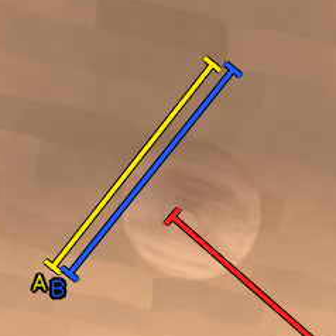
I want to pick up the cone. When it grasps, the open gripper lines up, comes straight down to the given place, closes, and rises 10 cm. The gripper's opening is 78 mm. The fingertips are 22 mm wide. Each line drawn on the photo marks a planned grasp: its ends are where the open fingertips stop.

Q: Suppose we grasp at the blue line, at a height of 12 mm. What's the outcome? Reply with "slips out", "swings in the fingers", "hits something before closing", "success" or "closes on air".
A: slips out
